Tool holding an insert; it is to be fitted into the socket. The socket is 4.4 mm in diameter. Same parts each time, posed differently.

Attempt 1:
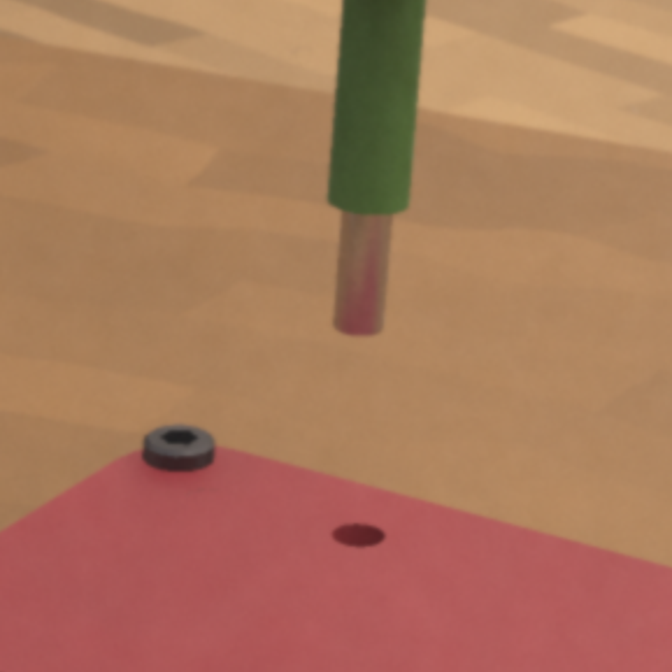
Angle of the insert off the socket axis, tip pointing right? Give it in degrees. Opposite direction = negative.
-1
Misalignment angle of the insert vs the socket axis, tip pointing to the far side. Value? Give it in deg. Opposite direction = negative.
-2
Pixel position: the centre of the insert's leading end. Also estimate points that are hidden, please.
(358, 327)
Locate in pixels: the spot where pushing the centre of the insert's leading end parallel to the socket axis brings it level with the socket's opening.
(345, 542)

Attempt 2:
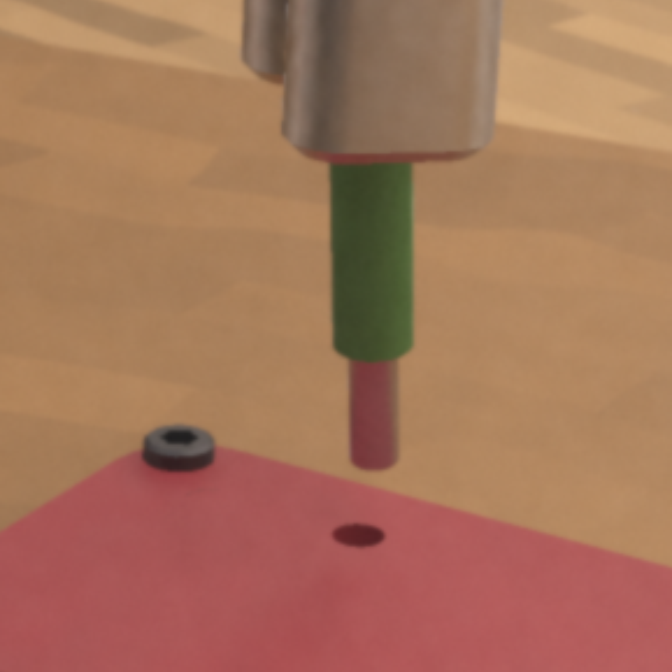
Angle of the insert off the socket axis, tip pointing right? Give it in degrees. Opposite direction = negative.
4
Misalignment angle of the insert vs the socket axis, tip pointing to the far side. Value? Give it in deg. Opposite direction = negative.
6
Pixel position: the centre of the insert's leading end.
(374, 458)
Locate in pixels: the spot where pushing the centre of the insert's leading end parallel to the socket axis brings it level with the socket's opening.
(369, 537)

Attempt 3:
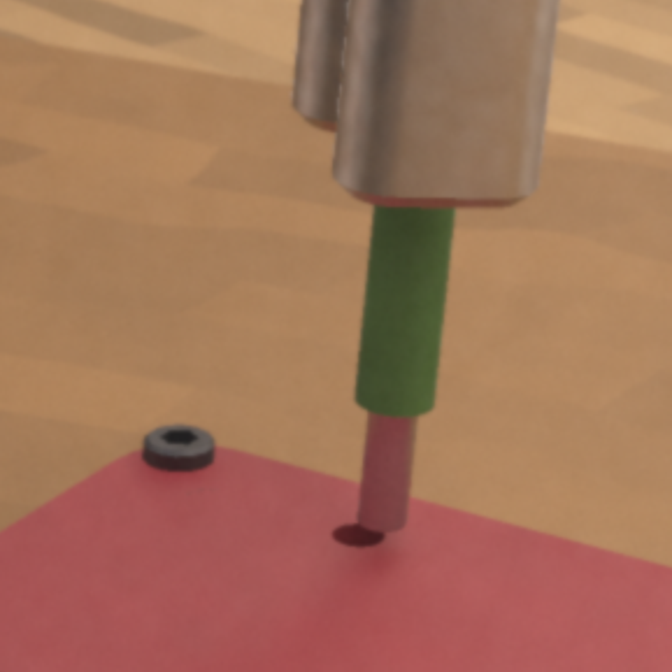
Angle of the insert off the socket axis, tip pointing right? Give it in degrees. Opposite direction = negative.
-2
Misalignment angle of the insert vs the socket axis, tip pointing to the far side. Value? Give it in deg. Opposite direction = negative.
-1
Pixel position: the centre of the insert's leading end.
(381, 521)
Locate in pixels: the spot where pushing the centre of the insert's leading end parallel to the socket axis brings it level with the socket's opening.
(380, 542)

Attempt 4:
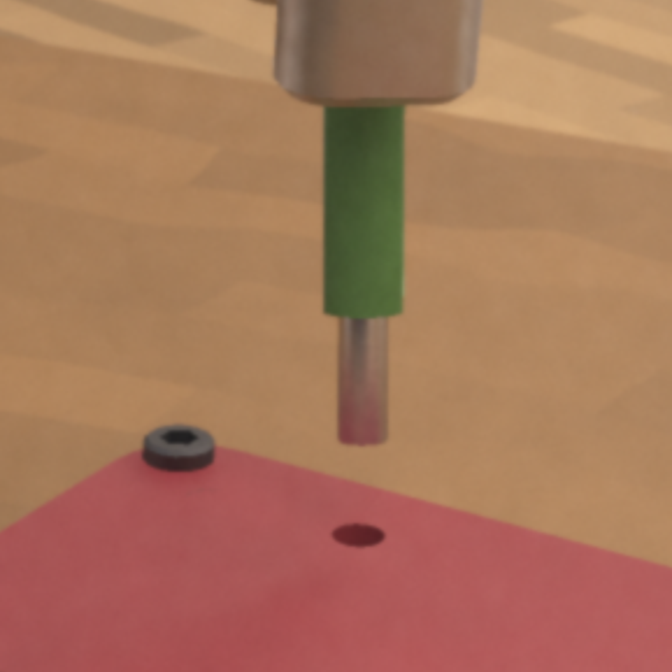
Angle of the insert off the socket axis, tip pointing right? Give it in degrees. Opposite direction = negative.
3
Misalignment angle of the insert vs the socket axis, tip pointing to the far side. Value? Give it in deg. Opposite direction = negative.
-12
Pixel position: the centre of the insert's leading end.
(362, 441)
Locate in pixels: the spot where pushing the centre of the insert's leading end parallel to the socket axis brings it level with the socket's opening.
(357, 535)

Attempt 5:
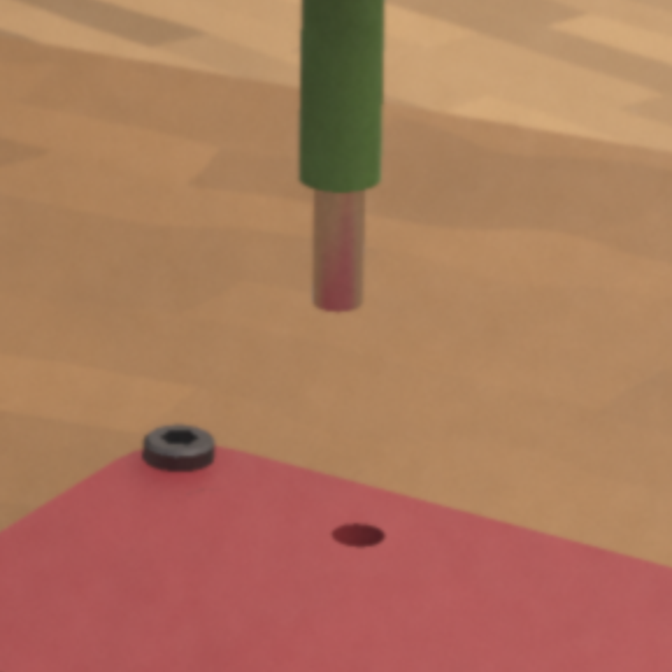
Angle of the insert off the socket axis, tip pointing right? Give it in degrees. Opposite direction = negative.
2
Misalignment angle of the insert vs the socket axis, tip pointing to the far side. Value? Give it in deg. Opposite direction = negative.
0
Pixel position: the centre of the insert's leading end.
(337, 302)
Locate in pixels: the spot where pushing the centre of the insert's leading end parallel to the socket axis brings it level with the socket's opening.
(324, 536)

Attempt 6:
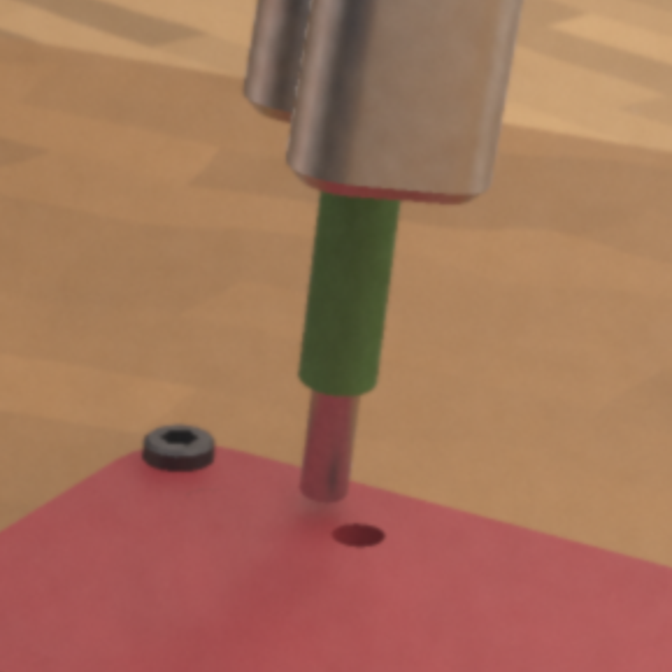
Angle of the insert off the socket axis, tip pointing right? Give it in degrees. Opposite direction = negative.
-4
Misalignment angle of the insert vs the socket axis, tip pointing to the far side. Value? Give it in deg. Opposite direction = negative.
5
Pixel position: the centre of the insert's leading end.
(323, 490)
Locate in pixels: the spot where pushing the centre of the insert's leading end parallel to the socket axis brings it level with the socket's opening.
(322, 509)

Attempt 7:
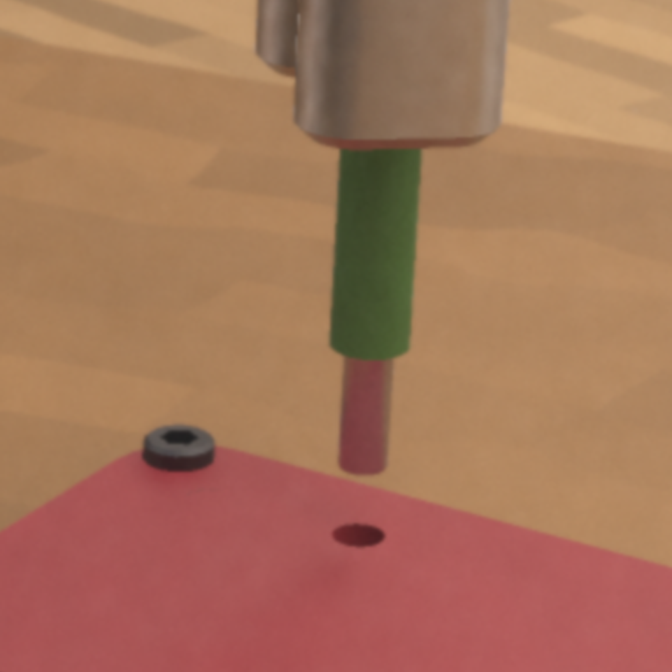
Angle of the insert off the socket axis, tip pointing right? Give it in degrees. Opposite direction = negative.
0
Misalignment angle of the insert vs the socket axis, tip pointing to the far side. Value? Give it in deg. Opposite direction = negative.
0
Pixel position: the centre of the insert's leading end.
(362, 465)
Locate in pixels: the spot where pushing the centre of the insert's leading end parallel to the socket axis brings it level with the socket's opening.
(358, 535)

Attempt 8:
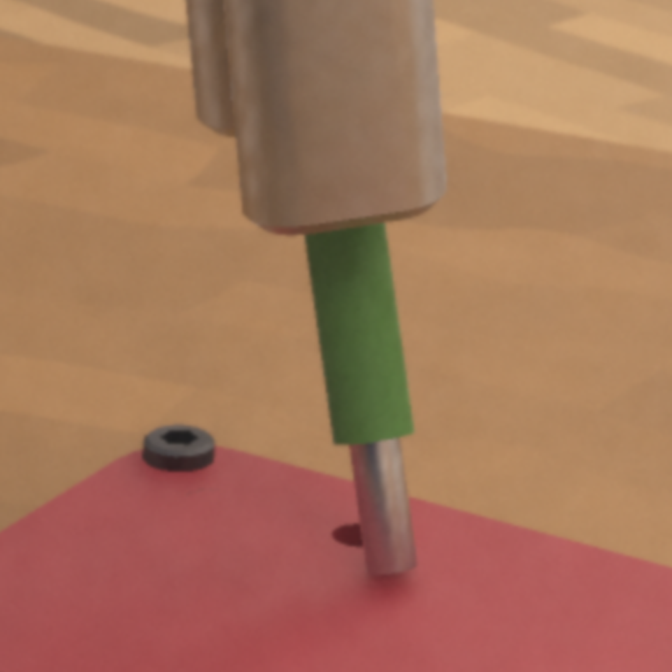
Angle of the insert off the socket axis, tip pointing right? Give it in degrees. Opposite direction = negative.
11
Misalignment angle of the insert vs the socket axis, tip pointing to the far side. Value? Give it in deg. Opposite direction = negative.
-18
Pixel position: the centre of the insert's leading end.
(392, 570)
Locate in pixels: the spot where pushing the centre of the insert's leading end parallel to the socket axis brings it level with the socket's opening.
(392, 580)
